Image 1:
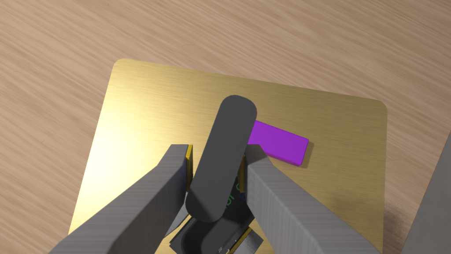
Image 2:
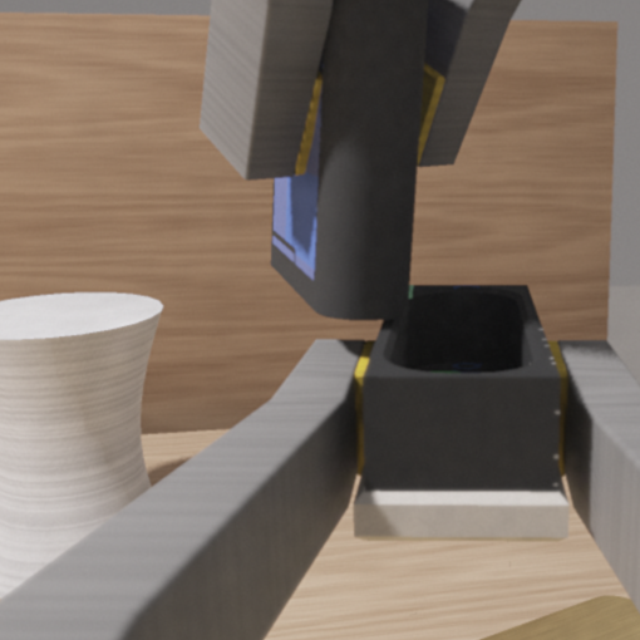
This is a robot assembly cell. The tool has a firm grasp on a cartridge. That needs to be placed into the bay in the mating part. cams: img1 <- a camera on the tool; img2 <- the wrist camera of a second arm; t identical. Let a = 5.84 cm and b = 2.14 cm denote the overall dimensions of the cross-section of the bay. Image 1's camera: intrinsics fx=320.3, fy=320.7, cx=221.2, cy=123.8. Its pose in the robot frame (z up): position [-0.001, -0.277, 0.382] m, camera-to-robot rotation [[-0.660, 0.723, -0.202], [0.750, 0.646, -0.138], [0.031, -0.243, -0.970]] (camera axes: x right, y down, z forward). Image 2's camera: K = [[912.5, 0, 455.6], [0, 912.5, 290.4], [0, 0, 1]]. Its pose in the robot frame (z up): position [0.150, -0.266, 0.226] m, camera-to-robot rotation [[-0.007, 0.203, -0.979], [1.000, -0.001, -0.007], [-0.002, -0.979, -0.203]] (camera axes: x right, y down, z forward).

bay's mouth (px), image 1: (224, 217)
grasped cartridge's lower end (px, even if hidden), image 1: (213, 165)
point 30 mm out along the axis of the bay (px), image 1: (226, 220)
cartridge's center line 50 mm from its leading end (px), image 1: (220, 158)
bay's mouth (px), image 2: (461, 321)
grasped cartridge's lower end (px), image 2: (332, 286)
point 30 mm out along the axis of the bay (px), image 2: (462, 143)
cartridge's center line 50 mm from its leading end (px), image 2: (345, 11)
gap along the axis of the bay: 2.5 mm
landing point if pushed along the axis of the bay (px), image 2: (332, 299)
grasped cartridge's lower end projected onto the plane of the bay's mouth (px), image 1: (213, 166)

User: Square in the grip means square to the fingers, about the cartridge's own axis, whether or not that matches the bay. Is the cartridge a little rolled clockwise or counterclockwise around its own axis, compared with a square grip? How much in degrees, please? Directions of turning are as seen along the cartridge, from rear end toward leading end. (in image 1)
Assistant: clockwise, 19.8°

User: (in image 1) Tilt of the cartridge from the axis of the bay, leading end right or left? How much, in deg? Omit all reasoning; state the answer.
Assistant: left, 3.0°

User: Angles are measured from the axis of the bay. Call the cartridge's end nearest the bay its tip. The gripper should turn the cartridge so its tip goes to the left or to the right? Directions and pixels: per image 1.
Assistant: So the tip goes to the right.

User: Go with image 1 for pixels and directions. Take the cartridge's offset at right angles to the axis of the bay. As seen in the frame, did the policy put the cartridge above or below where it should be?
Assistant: Above

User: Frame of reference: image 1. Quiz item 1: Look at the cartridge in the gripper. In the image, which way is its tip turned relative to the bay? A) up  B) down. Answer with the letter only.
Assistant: A

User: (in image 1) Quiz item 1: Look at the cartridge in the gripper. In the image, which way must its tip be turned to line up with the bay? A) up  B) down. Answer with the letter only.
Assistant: B

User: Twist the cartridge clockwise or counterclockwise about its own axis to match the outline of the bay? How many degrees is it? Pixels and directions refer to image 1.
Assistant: clockwise, 21.8°

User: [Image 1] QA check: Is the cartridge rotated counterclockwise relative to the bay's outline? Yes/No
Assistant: Yes

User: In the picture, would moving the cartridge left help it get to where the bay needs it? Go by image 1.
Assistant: No

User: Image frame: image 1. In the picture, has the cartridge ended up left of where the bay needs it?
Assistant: Yes

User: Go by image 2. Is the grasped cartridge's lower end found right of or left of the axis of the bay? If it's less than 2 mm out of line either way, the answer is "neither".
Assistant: left

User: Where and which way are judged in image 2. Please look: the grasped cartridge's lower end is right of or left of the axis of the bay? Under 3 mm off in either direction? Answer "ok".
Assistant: left

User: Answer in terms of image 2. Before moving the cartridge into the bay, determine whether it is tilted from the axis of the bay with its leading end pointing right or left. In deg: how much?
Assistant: left, 4.1°
